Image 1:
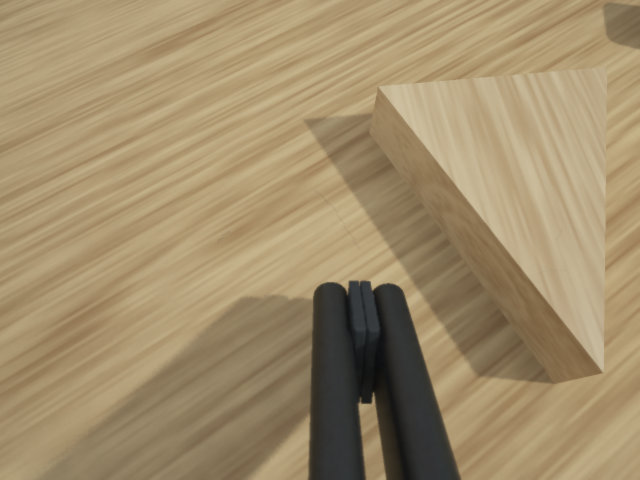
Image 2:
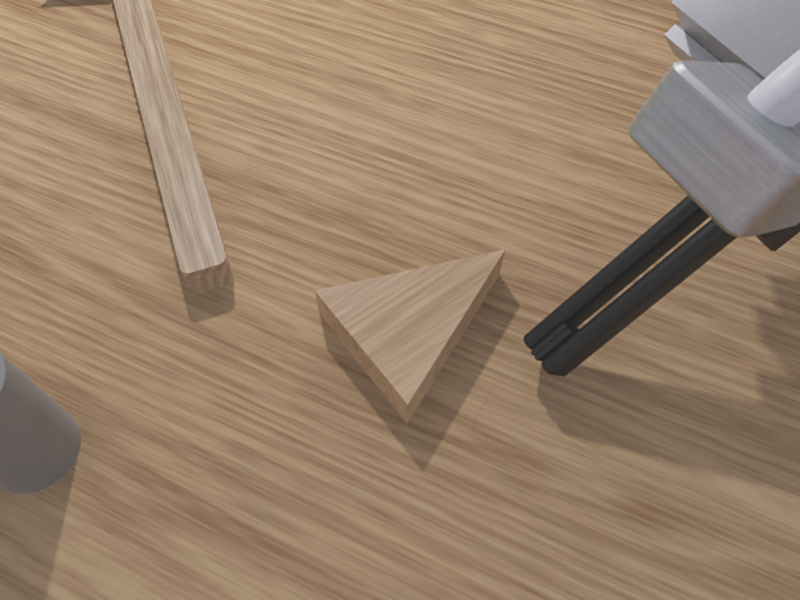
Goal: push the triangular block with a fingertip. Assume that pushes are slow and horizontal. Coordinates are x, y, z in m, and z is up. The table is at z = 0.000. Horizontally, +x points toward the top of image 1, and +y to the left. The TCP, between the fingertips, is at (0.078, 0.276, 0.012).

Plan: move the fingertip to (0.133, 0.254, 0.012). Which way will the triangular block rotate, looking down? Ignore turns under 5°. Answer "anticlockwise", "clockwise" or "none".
clockwise

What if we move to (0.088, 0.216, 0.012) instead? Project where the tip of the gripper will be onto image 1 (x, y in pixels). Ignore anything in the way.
(601, 275)
